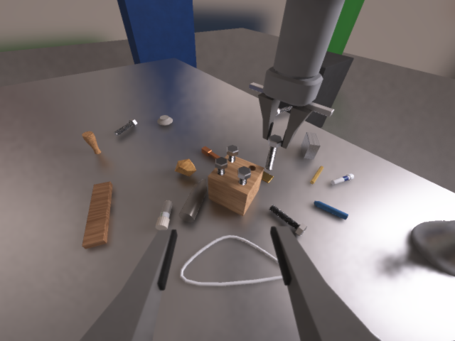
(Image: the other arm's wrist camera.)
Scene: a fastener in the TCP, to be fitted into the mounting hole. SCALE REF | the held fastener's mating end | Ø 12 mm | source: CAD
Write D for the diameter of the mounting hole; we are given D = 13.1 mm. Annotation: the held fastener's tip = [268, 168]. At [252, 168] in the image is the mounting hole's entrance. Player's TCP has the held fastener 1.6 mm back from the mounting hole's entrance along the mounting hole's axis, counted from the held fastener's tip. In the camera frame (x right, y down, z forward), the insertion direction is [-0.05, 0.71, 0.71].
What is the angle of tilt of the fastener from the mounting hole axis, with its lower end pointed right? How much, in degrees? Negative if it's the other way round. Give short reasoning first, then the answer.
Lower end at [268, 168]
50 mm back along its center line: [274, 145]
If it were straight, that would be at [275, 144]
The difference has a component of 1.1 px left
At about 0.69 px/mm, that's 1.1 / 0.69 = 1.6 mm
Its back end leans asin(1.6 / 50) = 2° that way, so its lower end points right
=> 2

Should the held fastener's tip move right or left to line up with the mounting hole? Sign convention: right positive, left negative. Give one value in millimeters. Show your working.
Lower end at [268, 168], mounting hole at [252, 168]
Gap along the axis ≈ 1.6 mm
Pushed straight in, it lands at [268, 168]
Its miss has a component of 16.0 px right
Scale that way ≈ 0.6 px/mm
Offset = 16.0 / 0.6 = 26.7 mm
=> -26.7

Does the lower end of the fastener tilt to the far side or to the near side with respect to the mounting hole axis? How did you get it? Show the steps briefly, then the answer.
If it were straight, the fastener would be seen about 48° from end-on
It's seen about 44° from end-on
Its back end leans 48 - 44 = 4° to the near side, so its lower end points to the far side
=> Far side

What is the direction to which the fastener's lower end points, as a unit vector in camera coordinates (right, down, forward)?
[0.00, 0.67, 0.74]
